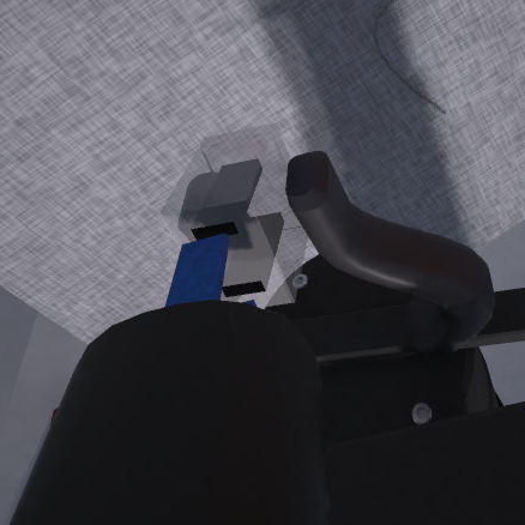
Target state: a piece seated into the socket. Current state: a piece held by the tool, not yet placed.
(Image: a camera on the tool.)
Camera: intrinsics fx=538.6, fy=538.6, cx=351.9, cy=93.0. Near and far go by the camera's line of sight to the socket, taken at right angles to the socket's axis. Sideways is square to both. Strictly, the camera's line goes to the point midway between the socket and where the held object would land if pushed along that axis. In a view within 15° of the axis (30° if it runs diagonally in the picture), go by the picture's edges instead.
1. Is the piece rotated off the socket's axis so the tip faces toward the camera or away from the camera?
Away
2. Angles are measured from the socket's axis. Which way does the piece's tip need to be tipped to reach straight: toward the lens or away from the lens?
Toward the lens, by 7°.
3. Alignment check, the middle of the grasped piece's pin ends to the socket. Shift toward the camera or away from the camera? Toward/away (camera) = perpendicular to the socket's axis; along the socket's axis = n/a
Away
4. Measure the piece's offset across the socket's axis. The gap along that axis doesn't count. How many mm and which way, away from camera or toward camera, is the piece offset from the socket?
5.2 mm toward the camera.
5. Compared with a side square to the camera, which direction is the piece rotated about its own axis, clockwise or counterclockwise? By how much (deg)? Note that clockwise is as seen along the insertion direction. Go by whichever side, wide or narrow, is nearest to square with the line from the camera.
Counterclockwise, 26°
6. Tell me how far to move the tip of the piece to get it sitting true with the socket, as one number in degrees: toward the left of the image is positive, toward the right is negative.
-8°
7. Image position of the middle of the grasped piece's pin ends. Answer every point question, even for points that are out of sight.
[221, 274]
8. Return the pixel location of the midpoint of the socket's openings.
[229, 261]
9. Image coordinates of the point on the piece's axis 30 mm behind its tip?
[184, 499]
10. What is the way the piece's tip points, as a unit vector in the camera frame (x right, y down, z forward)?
[-0.11, -0.40, 0.91]
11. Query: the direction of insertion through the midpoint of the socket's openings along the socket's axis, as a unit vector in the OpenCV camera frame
[0.07, -0.45, 0.89]
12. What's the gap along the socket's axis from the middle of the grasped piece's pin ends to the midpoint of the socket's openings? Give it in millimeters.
7.8 mm
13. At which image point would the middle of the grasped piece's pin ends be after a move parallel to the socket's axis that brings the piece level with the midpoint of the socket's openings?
[235, 237]
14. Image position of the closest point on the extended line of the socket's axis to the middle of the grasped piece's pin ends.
[215, 299]
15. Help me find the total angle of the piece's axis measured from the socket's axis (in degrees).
11°
